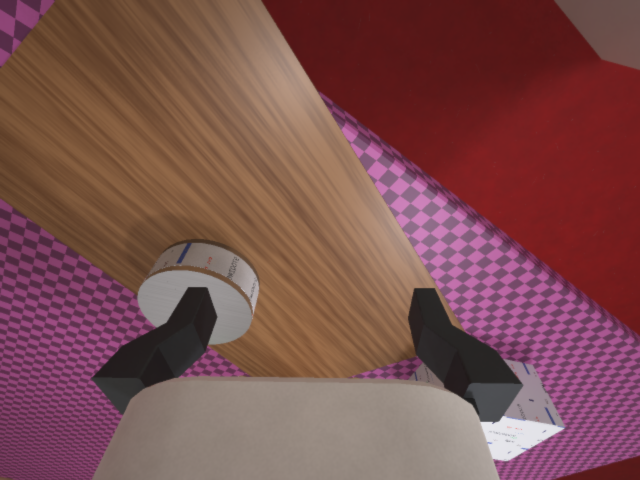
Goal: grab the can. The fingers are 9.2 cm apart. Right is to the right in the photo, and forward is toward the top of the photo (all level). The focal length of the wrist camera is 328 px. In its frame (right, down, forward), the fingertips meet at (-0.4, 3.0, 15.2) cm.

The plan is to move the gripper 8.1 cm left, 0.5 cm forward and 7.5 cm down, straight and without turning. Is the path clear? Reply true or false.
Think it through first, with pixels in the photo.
Path of the gripper's tip: (310, 303) to (190, 206)
Height above the table: 9.4 cm to 1.9 cm
Nothing is in the way.
Answer: true

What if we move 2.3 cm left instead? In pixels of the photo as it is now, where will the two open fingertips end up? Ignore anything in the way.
(165, 301) and (361, 302)

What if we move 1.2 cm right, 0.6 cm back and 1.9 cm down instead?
(247, 283) and (425, 284)

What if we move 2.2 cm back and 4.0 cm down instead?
(238, 277) and (391, 277)

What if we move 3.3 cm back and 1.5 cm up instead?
(217, 370) and (404, 373)
